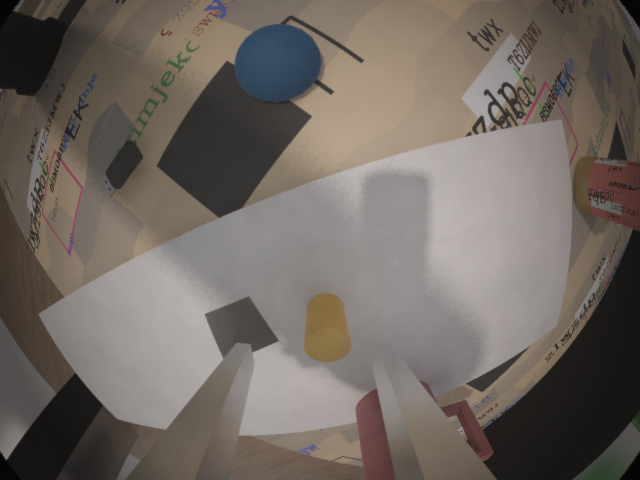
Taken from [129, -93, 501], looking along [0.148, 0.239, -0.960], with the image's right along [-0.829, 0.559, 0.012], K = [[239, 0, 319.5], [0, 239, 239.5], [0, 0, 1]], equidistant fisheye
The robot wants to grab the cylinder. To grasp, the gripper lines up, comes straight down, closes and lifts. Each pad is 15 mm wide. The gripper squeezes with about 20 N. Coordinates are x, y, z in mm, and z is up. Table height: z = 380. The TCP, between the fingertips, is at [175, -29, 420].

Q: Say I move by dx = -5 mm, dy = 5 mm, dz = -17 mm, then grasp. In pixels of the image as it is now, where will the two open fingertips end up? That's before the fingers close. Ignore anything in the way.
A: [273, 334] and [380, 332]

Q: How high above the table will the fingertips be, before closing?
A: 23 mm

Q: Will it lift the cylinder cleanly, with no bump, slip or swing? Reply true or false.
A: true

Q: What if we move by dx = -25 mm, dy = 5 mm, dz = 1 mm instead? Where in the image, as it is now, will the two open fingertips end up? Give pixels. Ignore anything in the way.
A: [301, 341] and [424, 333]

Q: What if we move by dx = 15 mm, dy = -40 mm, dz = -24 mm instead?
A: [195, 282] and [298, 285]

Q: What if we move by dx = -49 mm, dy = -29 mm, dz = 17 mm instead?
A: [295, 268] and [466, 263]

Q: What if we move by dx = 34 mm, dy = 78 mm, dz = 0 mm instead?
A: [296, 436] and [377, 432]

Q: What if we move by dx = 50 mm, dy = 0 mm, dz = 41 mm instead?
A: [164, 436] and [280, 460]

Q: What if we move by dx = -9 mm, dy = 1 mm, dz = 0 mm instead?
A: [268, 348] and [391, 345]

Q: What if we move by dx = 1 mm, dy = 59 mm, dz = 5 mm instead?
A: [321, 419] and [415, 409]
